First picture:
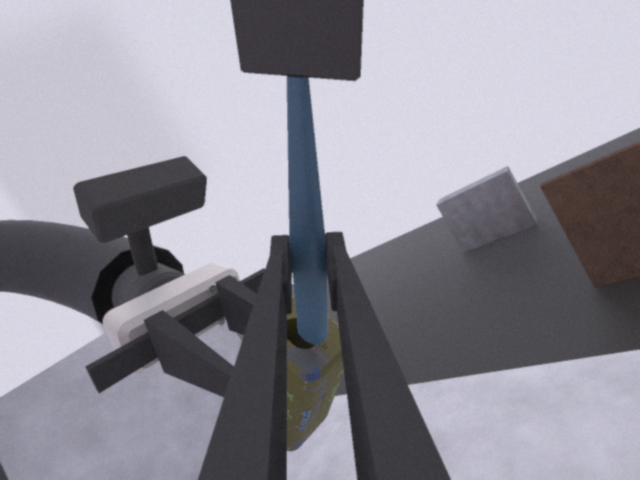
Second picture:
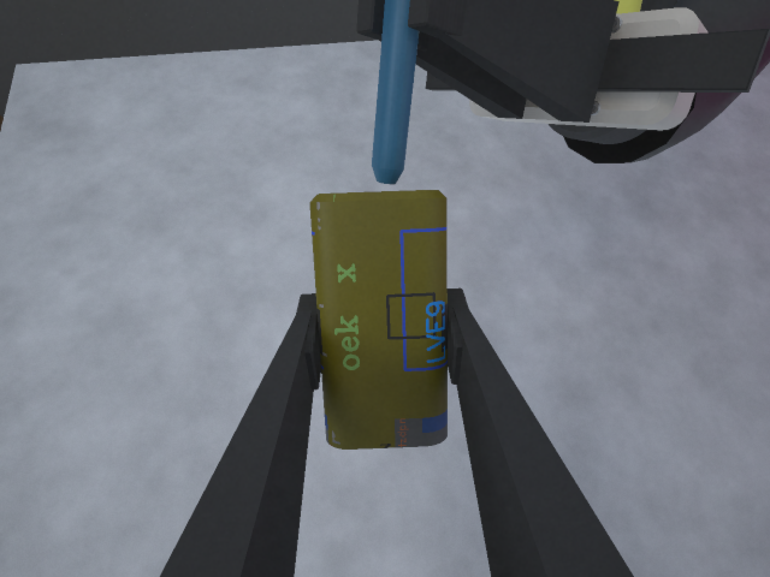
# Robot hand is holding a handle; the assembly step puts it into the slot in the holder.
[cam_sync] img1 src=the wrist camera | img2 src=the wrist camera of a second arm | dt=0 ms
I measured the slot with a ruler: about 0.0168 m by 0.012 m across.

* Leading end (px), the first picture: [313, 338]
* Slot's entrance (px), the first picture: [299, 333]
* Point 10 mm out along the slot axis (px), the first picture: [302, 316]
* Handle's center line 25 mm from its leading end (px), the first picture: [310, 294]
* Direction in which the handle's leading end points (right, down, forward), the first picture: [0.03, 0.80, 0.60]
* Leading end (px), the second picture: [386, 182]
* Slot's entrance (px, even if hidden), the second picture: [387, 192]
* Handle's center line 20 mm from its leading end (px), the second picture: [393, 102]
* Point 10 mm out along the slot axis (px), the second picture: [386, 152]
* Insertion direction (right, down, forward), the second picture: [0.03, 0.98, 0.20]
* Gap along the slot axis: 2.9 mm
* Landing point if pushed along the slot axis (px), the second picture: [386, 193]
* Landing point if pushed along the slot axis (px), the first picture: [312, 343]
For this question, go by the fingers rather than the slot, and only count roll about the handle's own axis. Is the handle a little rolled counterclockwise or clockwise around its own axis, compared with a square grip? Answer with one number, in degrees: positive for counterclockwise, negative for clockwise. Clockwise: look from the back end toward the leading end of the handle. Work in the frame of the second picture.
-29
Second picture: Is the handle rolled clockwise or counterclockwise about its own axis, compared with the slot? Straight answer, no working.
Counterclockwise
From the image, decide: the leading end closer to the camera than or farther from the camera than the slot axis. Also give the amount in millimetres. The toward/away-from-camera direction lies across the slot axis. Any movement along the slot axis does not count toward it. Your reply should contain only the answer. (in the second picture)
6.9 mm farther
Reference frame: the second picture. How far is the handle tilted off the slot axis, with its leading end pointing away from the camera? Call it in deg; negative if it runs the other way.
8
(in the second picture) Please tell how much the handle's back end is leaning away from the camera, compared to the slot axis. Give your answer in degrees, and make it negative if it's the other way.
-8
